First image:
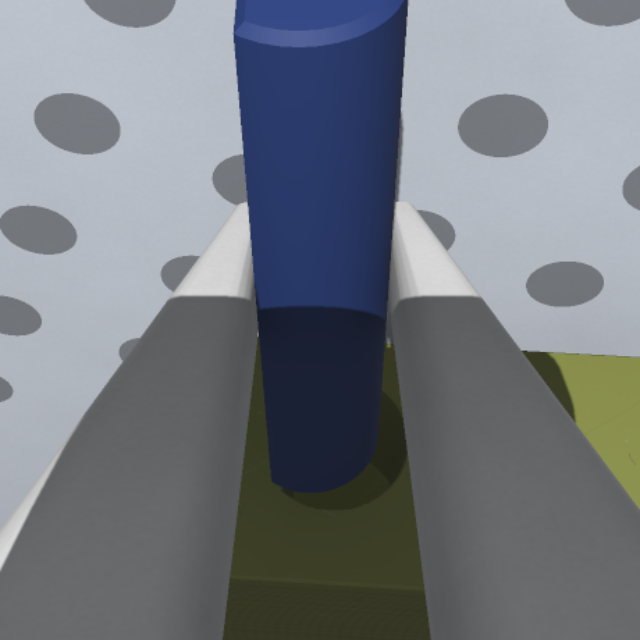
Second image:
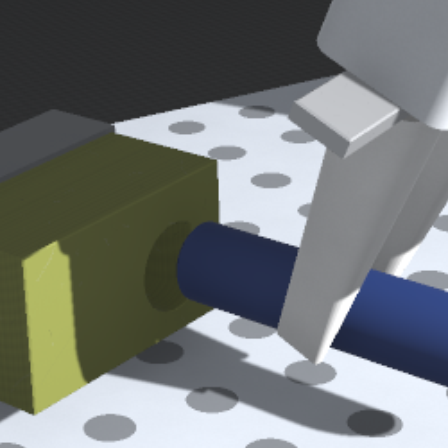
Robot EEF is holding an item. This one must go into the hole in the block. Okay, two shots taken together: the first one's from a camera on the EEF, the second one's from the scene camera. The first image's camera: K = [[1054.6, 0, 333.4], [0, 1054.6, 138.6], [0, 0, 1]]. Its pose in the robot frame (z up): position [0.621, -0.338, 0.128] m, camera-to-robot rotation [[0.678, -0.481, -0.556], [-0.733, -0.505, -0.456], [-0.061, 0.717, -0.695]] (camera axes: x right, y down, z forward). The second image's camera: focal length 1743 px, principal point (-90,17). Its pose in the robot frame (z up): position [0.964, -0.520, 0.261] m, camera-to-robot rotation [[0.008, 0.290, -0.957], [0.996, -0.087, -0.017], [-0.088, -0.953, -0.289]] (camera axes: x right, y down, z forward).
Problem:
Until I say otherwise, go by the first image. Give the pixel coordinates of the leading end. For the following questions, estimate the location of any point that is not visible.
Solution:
(311,432)
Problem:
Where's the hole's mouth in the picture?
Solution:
(333,437)
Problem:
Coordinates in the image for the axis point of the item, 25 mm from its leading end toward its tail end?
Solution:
(309,356)
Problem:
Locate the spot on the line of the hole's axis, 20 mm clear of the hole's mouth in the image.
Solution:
(334,380)
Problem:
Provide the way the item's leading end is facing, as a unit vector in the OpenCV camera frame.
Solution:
[0.00, 0.70, 0.72]
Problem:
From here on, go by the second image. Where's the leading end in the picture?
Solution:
(199,260)
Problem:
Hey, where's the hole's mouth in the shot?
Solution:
(174,267)
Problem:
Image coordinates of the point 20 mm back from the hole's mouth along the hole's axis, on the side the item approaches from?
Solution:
(228,284)
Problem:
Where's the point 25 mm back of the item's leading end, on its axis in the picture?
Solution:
(268,282)
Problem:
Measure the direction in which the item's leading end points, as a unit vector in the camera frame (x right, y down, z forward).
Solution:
[-0.68, -0.15, 0.72]
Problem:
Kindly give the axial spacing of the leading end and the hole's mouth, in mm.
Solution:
6.4 mm
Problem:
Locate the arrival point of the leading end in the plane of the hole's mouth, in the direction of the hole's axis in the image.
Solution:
(182,254)
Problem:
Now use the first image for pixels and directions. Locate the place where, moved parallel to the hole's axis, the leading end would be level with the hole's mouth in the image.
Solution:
(312,449)
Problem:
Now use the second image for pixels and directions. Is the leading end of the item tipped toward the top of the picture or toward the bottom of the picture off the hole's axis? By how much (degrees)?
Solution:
0°
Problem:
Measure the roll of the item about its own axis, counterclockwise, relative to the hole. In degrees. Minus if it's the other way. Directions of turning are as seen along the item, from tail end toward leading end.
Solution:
+4
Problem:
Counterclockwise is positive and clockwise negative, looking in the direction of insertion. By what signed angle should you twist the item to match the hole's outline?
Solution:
-4°
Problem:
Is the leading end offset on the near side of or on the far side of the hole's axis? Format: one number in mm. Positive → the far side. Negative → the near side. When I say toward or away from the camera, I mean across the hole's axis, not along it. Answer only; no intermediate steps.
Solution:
+1.9
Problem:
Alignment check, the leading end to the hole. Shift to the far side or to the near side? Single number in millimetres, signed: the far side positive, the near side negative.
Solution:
-1.9
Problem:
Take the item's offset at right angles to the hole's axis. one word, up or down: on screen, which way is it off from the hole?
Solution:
up
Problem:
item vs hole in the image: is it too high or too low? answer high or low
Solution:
high
